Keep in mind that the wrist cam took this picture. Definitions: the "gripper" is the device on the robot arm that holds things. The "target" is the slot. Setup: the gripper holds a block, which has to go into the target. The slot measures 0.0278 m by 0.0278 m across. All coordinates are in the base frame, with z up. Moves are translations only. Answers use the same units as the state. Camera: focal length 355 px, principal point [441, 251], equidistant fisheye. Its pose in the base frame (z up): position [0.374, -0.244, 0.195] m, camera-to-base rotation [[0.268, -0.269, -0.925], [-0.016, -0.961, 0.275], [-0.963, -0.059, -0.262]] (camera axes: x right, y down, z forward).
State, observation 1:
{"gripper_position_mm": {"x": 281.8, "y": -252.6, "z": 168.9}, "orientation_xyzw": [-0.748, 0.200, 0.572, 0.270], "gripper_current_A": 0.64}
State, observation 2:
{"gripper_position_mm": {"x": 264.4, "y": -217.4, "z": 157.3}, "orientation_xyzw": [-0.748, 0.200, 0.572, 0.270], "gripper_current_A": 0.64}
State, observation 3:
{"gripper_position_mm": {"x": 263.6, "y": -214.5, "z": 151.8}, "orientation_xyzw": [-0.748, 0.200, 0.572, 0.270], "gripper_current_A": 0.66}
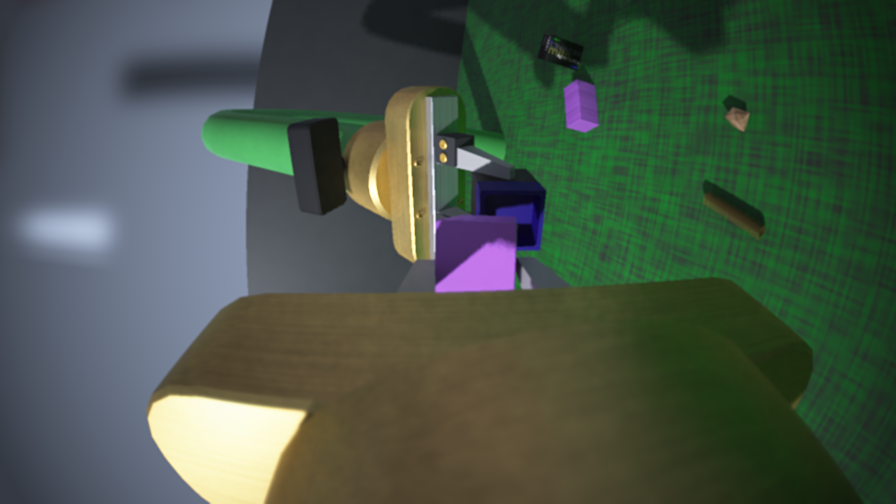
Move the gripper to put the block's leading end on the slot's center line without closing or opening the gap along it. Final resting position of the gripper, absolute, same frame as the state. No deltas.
{"x": 269.9, "y": -211.7, "z": 138.4}
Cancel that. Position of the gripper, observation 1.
{"x": 281.8, "y": -252.6, "z": 168.9}
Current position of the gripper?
{"x": 263.6, "y": -214.5, "z": 151.8}
